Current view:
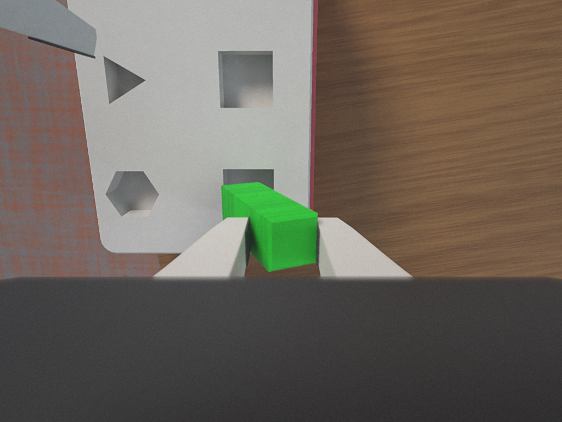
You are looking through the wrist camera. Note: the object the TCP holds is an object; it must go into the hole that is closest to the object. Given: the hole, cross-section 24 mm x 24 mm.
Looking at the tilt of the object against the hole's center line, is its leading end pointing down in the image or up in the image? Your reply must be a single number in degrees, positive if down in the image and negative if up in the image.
-1
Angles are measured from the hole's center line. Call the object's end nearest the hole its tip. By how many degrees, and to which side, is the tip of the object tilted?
24° to the left
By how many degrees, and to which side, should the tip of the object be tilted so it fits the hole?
24° to the right
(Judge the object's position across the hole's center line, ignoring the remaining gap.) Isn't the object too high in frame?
No
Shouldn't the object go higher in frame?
Yes
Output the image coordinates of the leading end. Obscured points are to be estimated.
(240, 202)
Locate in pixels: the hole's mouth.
(248, 194)
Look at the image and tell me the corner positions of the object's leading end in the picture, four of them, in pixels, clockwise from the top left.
(222, 186), (256, 183), (257, 217), (223, 221)
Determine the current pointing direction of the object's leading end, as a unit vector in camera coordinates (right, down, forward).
[-0.41, -0.26, 0.88]
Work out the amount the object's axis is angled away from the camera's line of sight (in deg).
23
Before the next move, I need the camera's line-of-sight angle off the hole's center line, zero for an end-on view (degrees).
14
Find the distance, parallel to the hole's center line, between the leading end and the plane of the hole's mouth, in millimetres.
Hard to tell when looking along the axis: roughly 4 to 23 mm. A side view would help.
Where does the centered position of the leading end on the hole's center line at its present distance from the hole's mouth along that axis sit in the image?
(247, 197)
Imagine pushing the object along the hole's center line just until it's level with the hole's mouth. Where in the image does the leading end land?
(241, 198)
